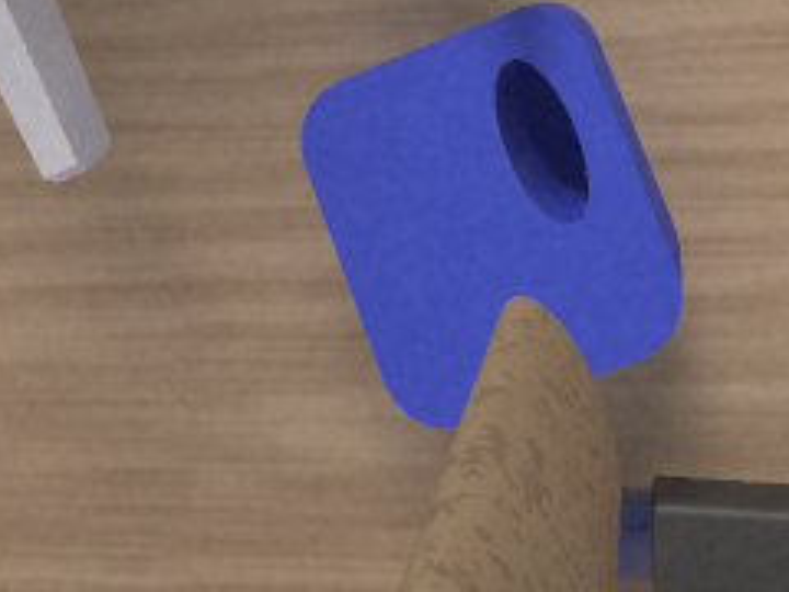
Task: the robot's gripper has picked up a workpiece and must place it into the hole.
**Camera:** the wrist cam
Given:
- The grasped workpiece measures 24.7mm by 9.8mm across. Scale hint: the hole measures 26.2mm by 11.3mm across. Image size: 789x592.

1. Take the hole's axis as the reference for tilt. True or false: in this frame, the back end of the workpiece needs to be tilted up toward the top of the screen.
True
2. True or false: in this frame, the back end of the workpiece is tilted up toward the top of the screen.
False
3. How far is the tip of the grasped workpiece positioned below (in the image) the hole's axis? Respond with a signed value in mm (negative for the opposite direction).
17
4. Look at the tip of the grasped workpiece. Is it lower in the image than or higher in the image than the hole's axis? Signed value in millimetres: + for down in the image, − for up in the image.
17
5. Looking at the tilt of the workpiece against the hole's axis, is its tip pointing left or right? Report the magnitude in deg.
left, 1 deg
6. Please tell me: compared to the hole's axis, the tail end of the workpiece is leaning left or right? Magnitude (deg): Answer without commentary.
right, 1 deg
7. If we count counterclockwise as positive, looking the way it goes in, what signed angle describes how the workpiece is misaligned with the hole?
-2°
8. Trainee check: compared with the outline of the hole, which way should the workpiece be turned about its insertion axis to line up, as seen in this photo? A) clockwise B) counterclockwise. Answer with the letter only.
B
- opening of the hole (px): (541, 141)
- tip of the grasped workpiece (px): (557, 418)
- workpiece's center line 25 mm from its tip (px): (534, 542)
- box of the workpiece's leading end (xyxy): [495, 297, 620, 541]
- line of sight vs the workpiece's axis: 22 deg
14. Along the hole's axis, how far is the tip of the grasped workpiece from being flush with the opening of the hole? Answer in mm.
Unclear when looking along the axis: about 62 to 83 mm. A side view would settle it.
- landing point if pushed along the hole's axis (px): (594, 257)
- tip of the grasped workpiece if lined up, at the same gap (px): (477, 239)
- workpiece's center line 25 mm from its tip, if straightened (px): (531, 530)
